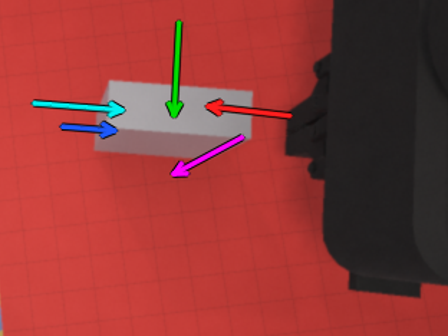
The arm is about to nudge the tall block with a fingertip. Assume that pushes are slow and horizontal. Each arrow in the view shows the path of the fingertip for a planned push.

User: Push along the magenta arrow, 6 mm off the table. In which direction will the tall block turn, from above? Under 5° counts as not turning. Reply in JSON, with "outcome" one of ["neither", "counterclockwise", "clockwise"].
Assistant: {"outcome": "clockwise"}
